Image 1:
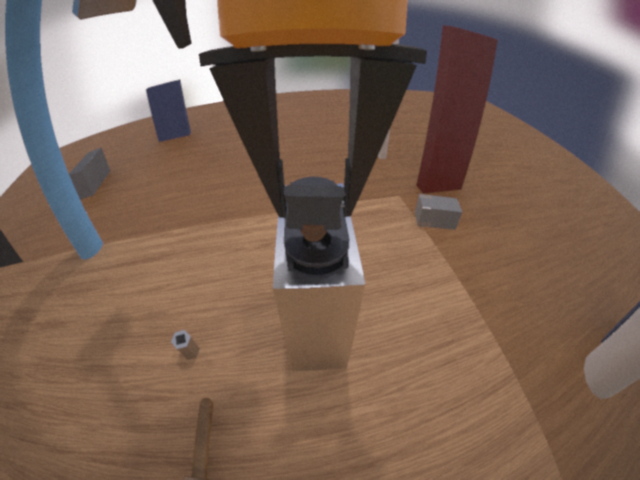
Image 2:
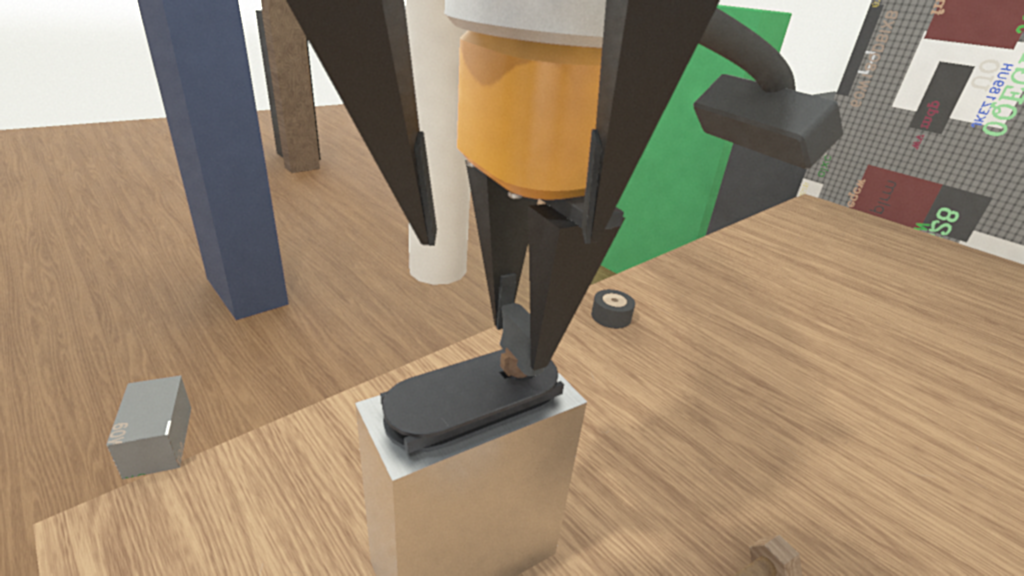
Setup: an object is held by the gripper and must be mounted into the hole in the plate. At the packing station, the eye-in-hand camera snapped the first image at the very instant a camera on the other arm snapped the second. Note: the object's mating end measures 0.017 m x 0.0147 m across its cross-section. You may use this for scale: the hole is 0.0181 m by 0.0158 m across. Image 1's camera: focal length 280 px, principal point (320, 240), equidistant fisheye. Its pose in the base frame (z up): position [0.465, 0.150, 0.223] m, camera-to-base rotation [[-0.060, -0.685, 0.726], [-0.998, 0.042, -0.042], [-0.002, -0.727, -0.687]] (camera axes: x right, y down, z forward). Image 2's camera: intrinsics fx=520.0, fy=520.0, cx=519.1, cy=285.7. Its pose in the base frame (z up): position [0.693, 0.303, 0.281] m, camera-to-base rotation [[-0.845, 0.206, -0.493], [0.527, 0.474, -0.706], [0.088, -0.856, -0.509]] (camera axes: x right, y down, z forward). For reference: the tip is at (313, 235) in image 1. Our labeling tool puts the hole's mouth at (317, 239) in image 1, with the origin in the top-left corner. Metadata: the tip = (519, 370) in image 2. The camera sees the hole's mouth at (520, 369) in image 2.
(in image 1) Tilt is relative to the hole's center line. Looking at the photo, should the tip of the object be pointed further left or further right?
It should be pointed further right.
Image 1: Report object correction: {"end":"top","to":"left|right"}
{"end":"top","to":"left"}
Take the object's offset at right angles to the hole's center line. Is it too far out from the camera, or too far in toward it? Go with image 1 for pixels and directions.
Too far out from the camera, 1.9 mm.
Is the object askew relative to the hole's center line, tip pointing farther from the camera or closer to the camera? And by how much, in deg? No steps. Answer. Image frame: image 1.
0°
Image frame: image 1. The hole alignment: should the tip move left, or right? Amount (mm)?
right, 2.1 mm
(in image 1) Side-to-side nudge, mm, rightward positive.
2.1 mm
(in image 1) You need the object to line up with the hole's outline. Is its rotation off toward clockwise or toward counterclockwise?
It's off toward clockwise.
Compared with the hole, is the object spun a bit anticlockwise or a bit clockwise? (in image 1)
clockwise
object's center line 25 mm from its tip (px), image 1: (314, 197)
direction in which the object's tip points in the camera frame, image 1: [-0.03, 0.73, 0.68]
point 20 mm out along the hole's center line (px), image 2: (524, 335)
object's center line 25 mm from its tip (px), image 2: (523, 327)
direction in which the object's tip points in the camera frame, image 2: [-0.07, 0.87, 0.48]
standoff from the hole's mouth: 1.2 mm
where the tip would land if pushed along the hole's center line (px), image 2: (519, 372)
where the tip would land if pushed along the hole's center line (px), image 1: (313, 236)
